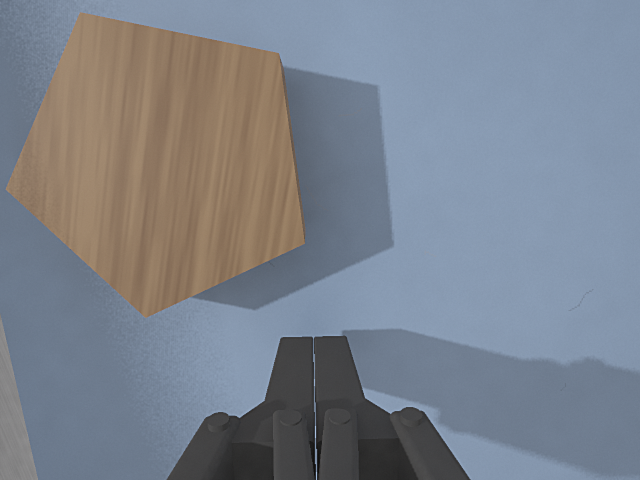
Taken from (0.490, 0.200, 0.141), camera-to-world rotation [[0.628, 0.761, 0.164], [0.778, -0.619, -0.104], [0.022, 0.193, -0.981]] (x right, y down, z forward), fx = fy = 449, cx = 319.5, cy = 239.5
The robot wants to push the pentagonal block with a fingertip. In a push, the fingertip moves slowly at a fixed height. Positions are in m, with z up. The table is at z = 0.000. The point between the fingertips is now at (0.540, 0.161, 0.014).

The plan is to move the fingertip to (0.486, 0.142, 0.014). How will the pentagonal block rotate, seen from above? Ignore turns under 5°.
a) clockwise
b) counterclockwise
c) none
a
